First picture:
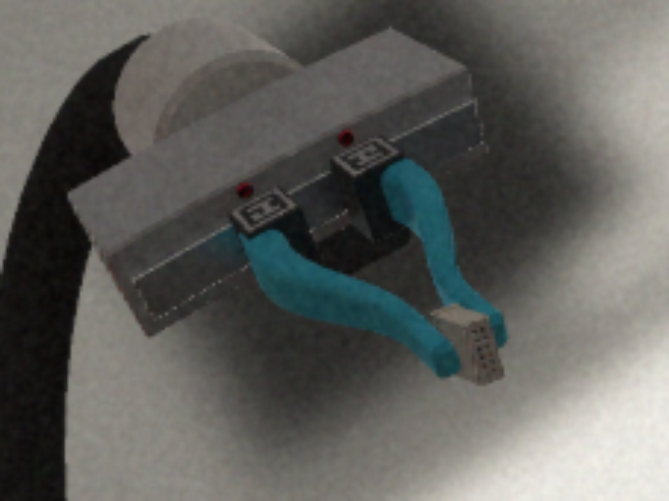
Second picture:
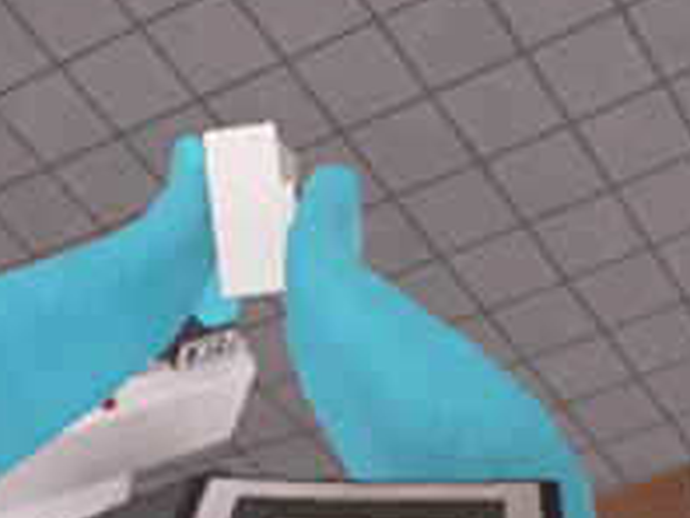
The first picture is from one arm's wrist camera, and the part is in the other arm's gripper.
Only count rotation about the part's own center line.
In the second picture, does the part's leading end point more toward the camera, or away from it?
Away
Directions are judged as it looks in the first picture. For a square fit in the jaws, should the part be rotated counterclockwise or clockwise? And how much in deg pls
8 degrees counterclockwise
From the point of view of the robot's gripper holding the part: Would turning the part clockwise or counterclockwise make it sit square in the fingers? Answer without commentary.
Clockwise
